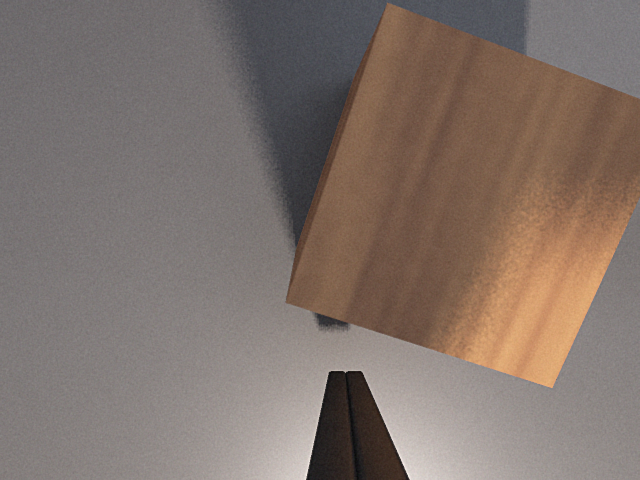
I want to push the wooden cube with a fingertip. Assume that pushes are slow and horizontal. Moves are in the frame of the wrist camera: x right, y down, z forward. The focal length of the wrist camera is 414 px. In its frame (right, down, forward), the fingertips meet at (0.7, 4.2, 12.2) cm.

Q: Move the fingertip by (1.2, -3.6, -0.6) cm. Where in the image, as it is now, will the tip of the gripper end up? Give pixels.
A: (390, 261)

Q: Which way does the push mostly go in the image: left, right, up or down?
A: up

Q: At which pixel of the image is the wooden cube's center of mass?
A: (432, 200)

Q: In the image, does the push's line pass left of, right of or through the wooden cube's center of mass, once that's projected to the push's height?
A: Through it

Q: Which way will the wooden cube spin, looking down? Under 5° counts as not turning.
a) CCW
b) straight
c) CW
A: b
